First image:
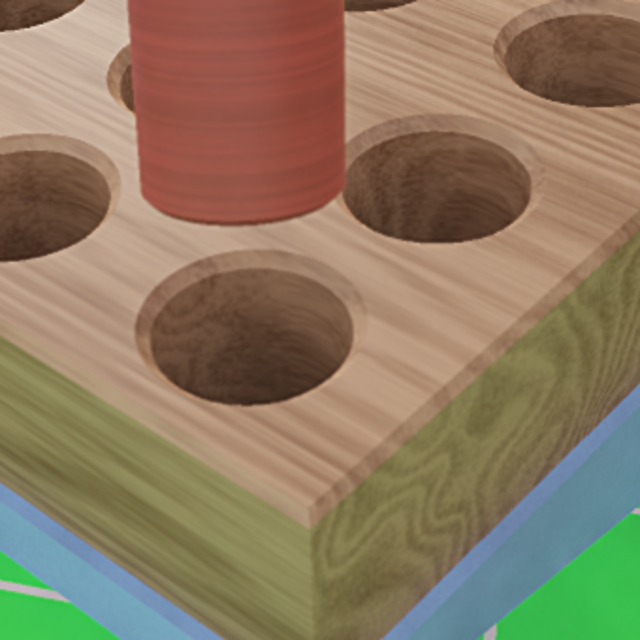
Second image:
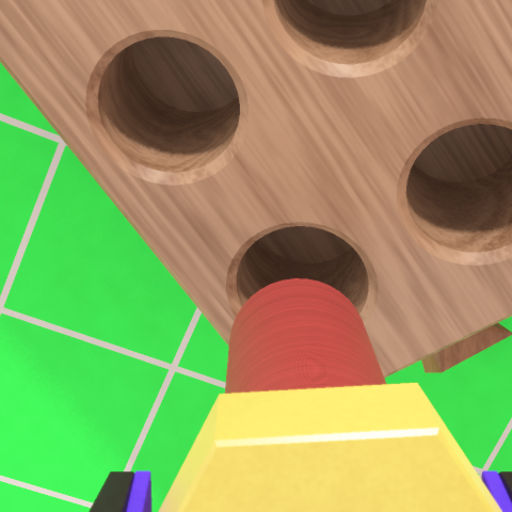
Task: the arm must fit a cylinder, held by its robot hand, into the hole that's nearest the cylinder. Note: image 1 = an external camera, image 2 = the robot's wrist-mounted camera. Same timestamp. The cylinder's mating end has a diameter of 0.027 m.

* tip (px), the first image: (242, 193)
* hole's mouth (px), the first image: (250, 323)
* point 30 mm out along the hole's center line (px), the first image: (239, 148)
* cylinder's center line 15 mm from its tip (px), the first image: (238, 81)
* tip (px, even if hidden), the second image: (297, 343)
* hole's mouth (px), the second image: (301, 289)
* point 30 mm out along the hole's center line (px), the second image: (293, 370)
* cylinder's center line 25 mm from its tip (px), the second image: (303, 386)
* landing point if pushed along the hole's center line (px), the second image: (303, 286)
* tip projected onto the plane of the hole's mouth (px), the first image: (251, 318)

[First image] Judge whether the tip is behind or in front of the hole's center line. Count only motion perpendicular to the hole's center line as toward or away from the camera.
behind

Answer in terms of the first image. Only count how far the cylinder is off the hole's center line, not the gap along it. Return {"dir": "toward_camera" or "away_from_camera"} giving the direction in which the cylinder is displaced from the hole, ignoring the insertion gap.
{"dir": "away_from_camera"}

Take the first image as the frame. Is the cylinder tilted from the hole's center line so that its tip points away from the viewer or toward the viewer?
toward

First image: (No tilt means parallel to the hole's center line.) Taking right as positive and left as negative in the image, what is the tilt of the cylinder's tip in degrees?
-2°

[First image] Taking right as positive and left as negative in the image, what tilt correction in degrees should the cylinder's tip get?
2°

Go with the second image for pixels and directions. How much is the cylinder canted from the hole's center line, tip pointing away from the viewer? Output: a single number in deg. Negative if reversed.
17
